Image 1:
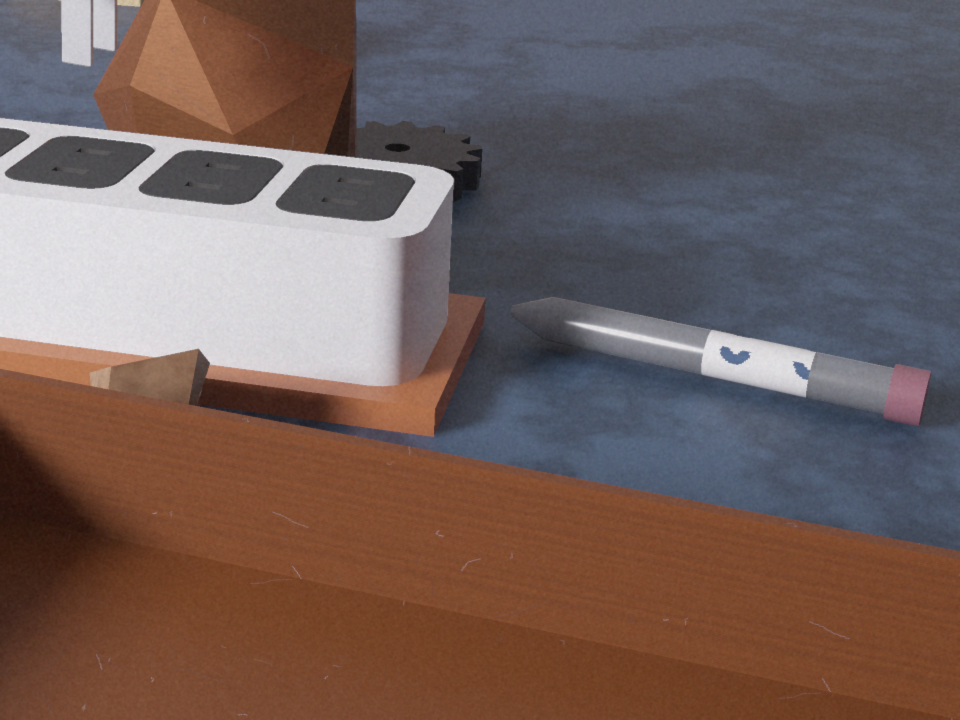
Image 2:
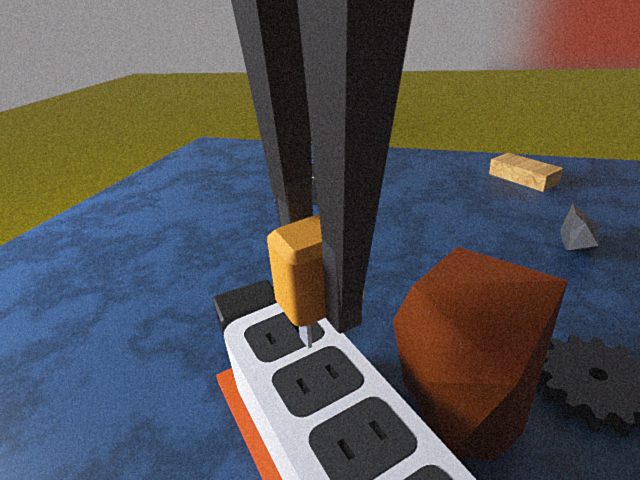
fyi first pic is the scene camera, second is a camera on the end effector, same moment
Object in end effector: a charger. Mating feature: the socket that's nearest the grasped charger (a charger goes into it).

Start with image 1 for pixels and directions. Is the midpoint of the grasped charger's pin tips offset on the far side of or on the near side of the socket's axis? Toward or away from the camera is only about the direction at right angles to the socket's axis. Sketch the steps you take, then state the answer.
Image 1: bottom at (90, 56), socket at (82, 160)
Image 2: bottom at (321, 335), socket at (317, 378)
Let g be the gap along the axis, d the offset away from image 1's camera, and s the offset to the right in image 1
s ≈ 3.1 mm
In image 1 it looks 22.1 mm out along the axis: 0.94 g + 0.33 d = 22.1
In image 2 it looks 3.3 mm across the axis (right is positive): 0.66 d + 0.75 s = 3.3
Solving: g = 23.0 mm, d = 1.5 mm
Answer: Far side

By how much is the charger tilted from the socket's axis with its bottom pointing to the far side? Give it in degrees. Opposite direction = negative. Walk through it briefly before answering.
Bottom at (90, 56)
10 mm back along its center line: (89, 10)
If it were straight, that would be at (86, 10)
The difference has a component of 0.4 px to the near side
At about 1.2 px/mm, that's 0.4 / 1.2 = 0.3 mm
Its tail end leans asin(0.3 / 10) = 2° that way, so its bottom points to the far side
Answer: 2

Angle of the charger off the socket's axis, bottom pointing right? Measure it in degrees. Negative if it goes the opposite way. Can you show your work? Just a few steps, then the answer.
Bottom at (90, 56)
10 mm back along its center line: (89, 10)
If it were straight, that would be at (86, 10)
The difference has a component of 3.0 px right
At about 4.87 px/mm, that's 3.0 / 4.87 = 0.6 mm
Its tail end leans asin(0.6 / 10) = 3° that way, so its bottom points left
Answer: -3

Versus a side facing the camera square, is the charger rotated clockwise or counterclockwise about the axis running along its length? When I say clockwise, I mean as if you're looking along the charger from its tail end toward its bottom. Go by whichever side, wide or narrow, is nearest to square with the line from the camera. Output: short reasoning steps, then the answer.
Across its bottom, its midline runs from (76, 54) to (103, 59)
Square to the camera, that would run from (74, 55) to (105, 57)
So it's rolled about 23° clockwise
Answer: Clockwise

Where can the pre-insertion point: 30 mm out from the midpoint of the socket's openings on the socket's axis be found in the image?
(72, 25)

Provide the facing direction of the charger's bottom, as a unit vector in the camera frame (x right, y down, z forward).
[-0.12, 0.88, 0.46]

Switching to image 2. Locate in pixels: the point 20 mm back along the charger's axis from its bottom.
(319, 293)

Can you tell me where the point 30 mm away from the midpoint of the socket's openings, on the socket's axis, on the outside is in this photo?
(310, 319)

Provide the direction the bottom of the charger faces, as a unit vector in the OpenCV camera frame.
[0.04, 0.82, 0.57]

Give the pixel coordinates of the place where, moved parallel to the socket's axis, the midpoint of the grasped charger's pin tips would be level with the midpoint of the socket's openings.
(326, 379)

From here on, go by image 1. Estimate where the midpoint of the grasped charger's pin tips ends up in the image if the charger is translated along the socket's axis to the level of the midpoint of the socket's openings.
(96, 158)
